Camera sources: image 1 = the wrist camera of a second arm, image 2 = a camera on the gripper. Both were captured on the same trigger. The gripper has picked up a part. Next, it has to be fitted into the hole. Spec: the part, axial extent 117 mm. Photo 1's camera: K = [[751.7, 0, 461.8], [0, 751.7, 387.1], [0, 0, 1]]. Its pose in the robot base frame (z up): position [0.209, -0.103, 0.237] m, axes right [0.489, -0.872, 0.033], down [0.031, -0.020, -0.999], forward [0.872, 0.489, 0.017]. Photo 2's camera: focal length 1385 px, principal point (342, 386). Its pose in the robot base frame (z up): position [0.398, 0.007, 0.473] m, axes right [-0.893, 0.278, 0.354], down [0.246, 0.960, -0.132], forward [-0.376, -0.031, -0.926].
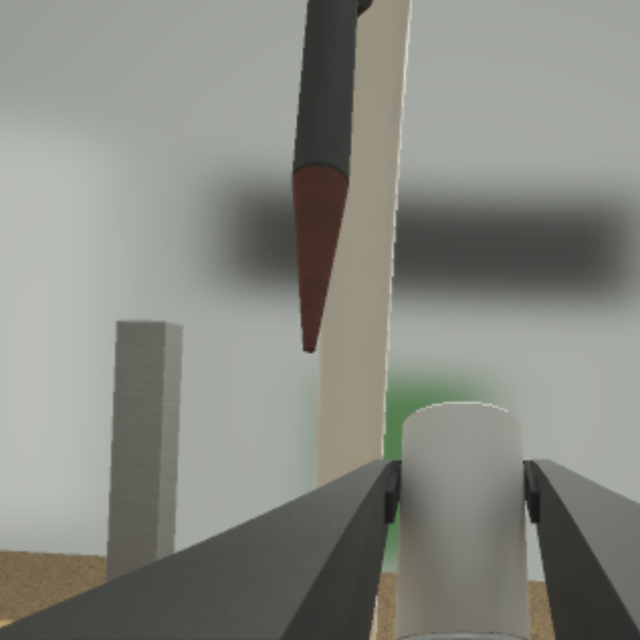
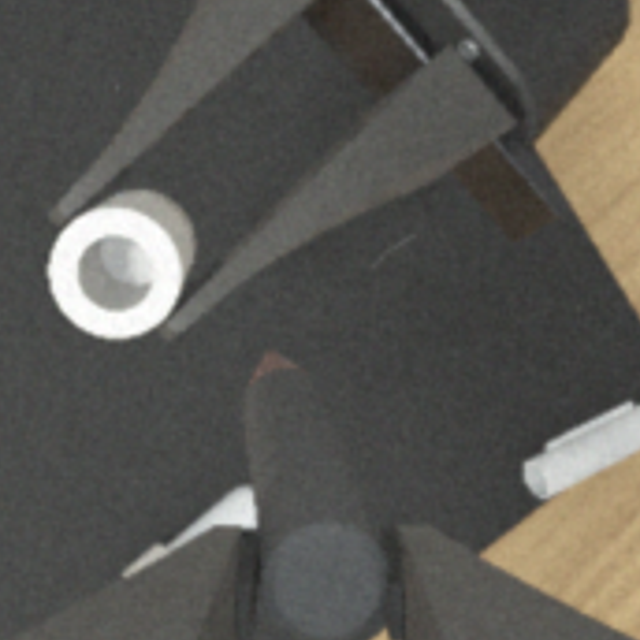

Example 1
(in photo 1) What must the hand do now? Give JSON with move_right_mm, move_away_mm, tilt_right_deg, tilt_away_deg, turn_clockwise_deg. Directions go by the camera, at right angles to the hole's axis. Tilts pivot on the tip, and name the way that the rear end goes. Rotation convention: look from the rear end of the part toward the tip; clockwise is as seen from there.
{"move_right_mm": 29.7, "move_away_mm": 8.3, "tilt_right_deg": 2, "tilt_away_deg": 2, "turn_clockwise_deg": 0}
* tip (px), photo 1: (309, 350)
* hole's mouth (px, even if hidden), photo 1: (462, 427)
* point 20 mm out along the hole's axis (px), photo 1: (462, 338)
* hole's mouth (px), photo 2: (115, 273)
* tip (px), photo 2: (271, 357)
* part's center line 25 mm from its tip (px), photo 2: (278, 386)
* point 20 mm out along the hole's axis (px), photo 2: (102, 288)
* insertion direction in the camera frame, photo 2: [-0.05, -0.20, 0.98]
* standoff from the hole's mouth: 10.6 mm
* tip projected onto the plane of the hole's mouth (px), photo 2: (271, 346)
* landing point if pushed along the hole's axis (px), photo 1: (303, 400)
